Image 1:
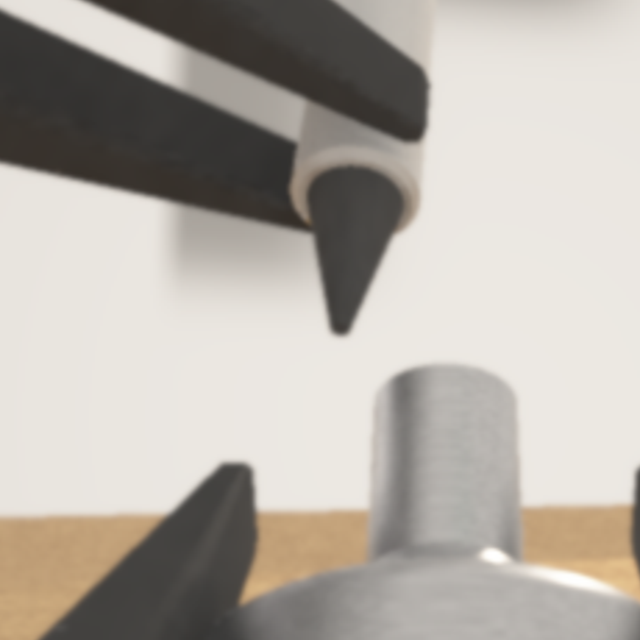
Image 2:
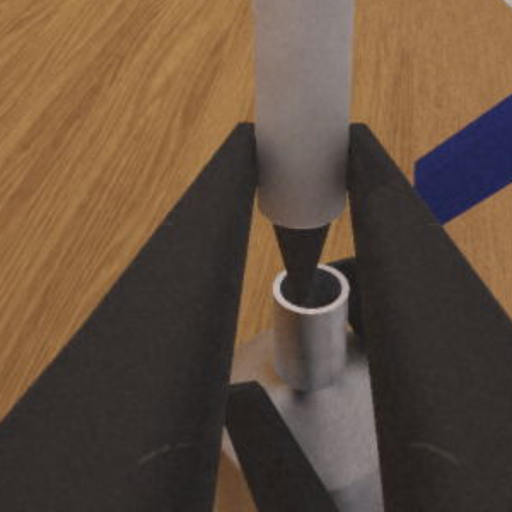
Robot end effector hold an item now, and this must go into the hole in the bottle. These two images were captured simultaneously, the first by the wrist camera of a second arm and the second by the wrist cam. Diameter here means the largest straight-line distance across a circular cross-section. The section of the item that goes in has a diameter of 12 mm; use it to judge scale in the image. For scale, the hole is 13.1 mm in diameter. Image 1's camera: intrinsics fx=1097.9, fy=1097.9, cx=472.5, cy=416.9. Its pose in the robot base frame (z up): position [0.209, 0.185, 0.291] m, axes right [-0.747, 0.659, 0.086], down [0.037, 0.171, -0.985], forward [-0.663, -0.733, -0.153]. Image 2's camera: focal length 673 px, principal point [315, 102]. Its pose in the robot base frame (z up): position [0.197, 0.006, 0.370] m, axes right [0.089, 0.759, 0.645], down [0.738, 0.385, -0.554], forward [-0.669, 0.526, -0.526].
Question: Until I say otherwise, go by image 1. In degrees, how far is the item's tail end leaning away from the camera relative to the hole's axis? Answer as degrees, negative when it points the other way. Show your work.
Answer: Tip at [340, 330]
50 mm back along its center line: [374, 46]
If it were straight, that would be at [361, 40]
The difference has a component of 4.4 px farther from the camera
At about 6.15 px/mm, that's 4.4 / 6.15 = 0.7 mm
Its tail end leans asin(0.7 / 50) = 1° that way, so its tip points closer to the camera
Answer: 1
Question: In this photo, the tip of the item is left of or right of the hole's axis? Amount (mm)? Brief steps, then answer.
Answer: Tip at [340, 330], hole at [445, 406]
Gap along the axis ≈ 7.3 mm
Pushed straight in, it lands at [336, 384]
Its miss has a component of 110.3 px left
Scale that way ≈ 9.25 px/mm
Offset = 110.3 / 9.25 = 11.9 mm
Answer: 11.9 mm left
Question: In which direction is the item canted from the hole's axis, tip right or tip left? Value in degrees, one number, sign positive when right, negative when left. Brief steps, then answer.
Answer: Tip at [340, 330]
50 mm back along its center line: [374, 46]
If it were straight, that would be at [361, 40]
The difference has a component of 13.2 px right
At about 7.38 px/mm, that's 13.2 / 7.38 = 1.8 mm
Its tail end leans asin(1.8 / 50) = 2° that way, so its tip points left
Answer: -2
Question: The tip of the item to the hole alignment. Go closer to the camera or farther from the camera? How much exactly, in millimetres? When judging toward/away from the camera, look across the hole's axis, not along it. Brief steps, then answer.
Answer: Image 1: tip at [340, 330], hole at [445, 406]
Image 2: tip at [300, 299], hole at [310, 287]
Let g be the gap along the axis, d the offset away from image 1's camera, and s the offset to the right in image 1
s ≈ -11.9 mm
In image 1 it looks 8.4 mm out along the axis: 0.82 g - 0.57 d - 0.03 s = 8.4
In image 2 it looks -1.9 mm across the axis (right is positive): -0.91 d + 0.41 s = -1.9
Solving: g = 7.5 mm, d = -3.3 mm
Answer: 3.3 mm farther
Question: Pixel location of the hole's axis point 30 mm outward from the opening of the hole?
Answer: [446, 208]
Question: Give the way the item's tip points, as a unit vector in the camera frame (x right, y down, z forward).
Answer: [-0.02, 0.82, -0.57]
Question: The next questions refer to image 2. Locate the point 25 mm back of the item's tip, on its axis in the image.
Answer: [301, 181]
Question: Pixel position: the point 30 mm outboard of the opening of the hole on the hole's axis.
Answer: [312, 161]
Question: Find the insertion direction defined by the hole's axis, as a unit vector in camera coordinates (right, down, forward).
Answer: [-0.01, 0.91, 0.41]
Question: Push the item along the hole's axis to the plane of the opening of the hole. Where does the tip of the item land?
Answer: [300, 329]
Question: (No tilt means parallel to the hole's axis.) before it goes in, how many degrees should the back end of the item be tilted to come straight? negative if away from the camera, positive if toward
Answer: +2°
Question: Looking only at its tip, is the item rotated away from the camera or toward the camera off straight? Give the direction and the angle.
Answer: Toward the camera, 2°
